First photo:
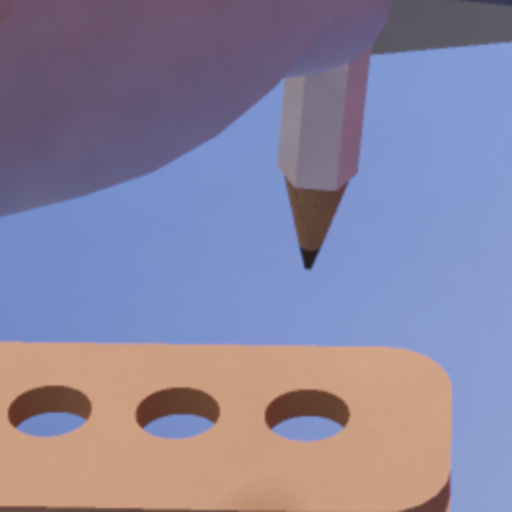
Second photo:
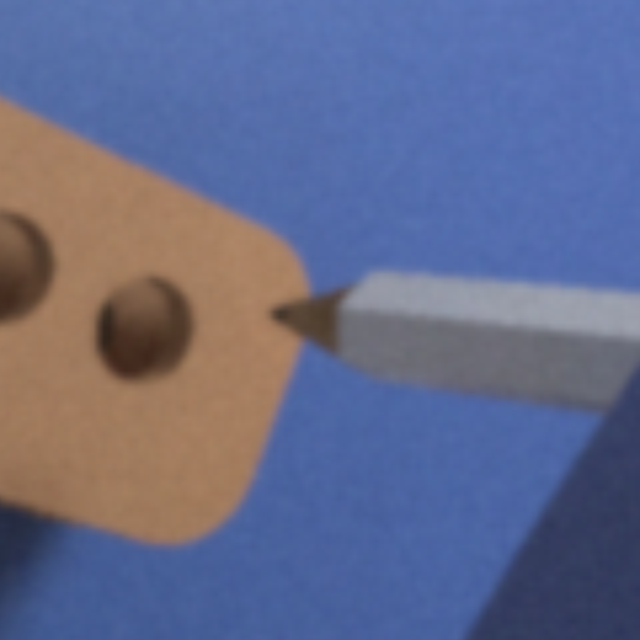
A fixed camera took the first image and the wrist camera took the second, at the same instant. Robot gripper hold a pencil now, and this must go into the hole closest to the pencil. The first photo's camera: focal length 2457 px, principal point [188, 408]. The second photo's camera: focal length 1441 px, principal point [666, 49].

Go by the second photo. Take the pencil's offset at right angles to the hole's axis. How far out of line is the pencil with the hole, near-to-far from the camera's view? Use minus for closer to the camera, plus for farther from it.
+1.3 mm
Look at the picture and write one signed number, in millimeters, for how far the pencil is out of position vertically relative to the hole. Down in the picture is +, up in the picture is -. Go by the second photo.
-2.1 mm
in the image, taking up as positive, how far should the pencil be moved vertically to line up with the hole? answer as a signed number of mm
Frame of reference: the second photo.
-2.1 mm
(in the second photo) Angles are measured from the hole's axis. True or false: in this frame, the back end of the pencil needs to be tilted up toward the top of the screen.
True
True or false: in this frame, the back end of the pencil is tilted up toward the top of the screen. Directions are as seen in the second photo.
False
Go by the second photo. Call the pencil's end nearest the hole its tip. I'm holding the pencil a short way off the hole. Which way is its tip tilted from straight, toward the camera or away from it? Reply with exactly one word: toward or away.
toward
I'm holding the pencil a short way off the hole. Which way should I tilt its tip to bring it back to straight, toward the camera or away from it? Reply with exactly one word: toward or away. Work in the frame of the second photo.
away
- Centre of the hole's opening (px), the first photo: [307, 414]
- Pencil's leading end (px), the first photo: [308, 267]
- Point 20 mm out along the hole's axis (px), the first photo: [303, 295]
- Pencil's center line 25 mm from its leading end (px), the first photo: [323, 107]
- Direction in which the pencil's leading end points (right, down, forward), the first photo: [-0.05, 0.77, 0.63]
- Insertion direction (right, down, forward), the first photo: [0.05, 0.79, 0.61]
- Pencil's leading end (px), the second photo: [272, 313]
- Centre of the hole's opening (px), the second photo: [145, 329]
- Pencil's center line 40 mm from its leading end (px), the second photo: [570, 348]
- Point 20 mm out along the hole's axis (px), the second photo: [244, 334]
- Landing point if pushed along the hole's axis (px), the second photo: [158, 310]
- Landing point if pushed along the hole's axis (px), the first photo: [311, 404]
